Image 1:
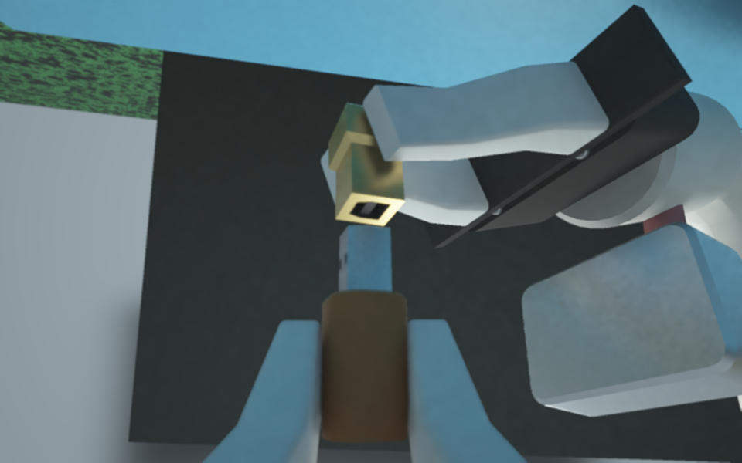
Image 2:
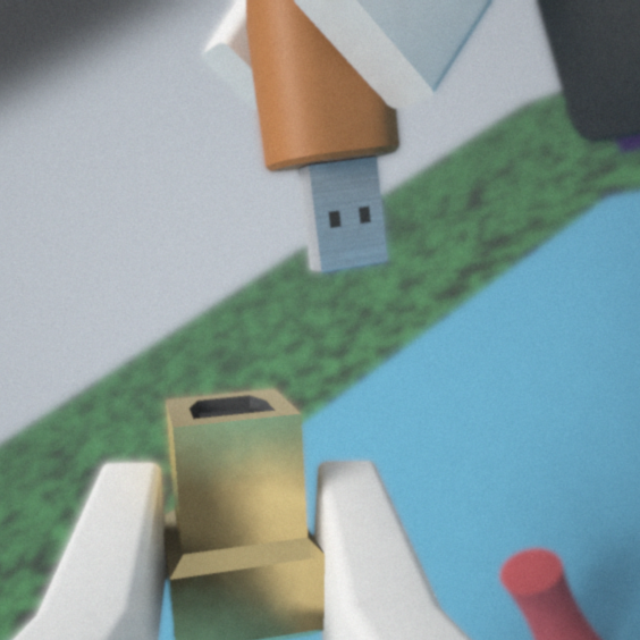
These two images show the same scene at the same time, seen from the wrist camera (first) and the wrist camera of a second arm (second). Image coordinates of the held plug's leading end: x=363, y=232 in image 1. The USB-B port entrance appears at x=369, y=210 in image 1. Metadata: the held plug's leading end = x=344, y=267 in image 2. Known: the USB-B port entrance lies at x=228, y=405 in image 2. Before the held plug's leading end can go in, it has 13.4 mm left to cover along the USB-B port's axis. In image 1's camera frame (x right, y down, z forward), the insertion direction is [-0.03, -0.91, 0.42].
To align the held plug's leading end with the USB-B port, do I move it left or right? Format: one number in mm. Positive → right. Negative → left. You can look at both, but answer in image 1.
1.2
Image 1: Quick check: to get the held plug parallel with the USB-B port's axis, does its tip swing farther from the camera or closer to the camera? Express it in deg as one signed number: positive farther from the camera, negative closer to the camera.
5
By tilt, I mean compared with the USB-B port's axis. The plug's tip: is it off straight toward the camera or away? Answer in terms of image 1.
Toward, by 5°.
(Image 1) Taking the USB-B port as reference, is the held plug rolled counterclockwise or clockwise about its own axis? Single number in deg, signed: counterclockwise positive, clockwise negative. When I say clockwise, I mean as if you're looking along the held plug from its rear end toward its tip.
2
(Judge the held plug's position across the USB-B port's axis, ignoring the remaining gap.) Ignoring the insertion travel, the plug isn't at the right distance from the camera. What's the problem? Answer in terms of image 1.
It's too close to the camera.
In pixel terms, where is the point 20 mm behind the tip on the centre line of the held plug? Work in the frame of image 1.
x=363, y=347
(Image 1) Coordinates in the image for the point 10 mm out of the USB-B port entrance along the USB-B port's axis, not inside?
x=370, y=251
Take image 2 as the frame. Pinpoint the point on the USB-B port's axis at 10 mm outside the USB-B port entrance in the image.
x=222, y=312
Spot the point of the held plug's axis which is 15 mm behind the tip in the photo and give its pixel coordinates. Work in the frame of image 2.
x=328, y=135
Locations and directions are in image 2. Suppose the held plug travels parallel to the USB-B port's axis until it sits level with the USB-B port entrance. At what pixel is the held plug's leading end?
x=348, y=378
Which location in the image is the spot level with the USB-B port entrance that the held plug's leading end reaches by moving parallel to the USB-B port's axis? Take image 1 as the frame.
x=361, y=169
